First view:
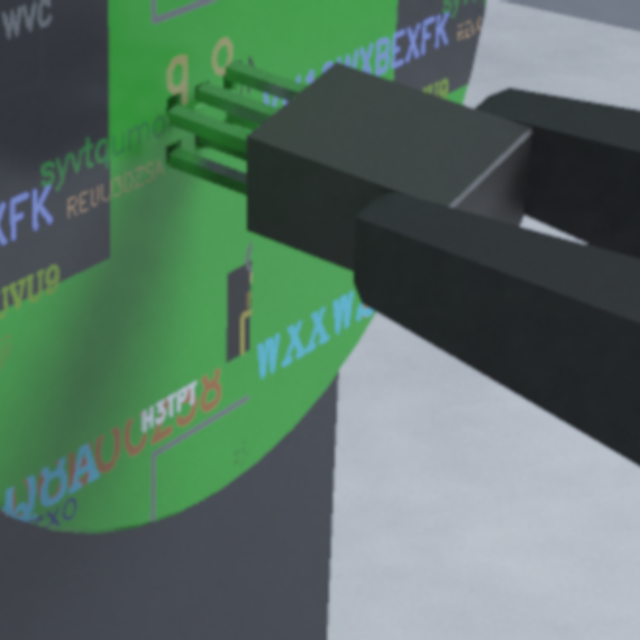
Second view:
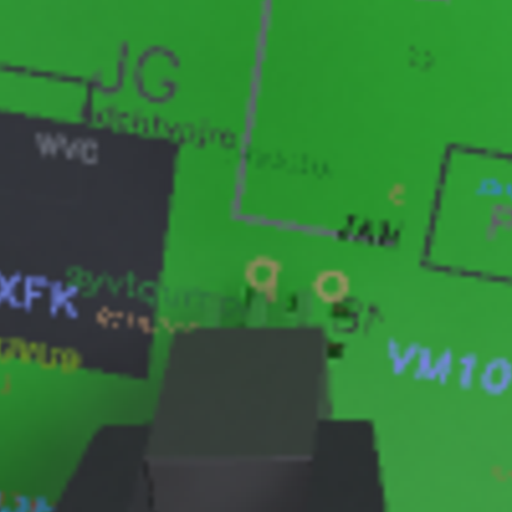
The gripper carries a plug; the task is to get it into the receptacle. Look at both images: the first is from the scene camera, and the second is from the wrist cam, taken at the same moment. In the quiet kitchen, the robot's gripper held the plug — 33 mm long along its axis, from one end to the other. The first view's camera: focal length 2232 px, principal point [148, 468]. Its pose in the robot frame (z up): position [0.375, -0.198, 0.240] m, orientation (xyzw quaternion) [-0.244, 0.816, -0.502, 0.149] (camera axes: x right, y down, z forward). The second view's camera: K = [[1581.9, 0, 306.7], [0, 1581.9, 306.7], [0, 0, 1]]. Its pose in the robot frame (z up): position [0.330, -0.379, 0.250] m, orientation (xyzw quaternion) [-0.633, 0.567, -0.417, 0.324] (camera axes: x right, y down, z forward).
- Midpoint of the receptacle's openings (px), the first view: [202, 118]
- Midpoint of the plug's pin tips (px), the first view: [201, 113]
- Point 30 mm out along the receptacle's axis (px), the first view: [453, 175]
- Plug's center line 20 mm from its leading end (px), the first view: [369, 173]
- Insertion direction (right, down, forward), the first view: [-0.80, -0.27, 0.53]
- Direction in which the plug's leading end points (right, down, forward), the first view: [-0.81, -0.37, 0.45]
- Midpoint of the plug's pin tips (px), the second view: [262, 314]
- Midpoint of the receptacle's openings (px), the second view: [292, 325]
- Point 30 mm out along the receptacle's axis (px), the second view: [270, 460]
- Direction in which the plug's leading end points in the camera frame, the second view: [0.06, -0.55, 0.83]
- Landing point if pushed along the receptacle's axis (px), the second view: [264, 304]
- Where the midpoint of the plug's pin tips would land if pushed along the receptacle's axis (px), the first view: [182, 108]

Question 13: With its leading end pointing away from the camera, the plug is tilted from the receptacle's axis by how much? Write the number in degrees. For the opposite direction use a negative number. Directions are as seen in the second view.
-7

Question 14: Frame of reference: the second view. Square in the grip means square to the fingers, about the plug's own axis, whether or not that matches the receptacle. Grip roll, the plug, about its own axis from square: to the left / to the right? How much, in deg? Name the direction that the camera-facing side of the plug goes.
0°

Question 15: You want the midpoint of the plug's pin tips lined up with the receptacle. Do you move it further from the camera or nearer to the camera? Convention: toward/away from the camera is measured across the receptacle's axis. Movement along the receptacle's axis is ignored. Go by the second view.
Further

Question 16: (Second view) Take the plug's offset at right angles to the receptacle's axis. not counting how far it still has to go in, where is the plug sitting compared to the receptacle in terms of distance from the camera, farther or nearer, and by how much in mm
nearer, 1.9 mm

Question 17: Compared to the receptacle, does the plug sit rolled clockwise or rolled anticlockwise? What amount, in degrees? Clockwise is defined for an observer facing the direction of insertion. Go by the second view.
13° anticlockwise

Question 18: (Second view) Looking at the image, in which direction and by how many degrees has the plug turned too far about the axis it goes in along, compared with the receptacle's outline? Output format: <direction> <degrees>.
counterclockwise 13
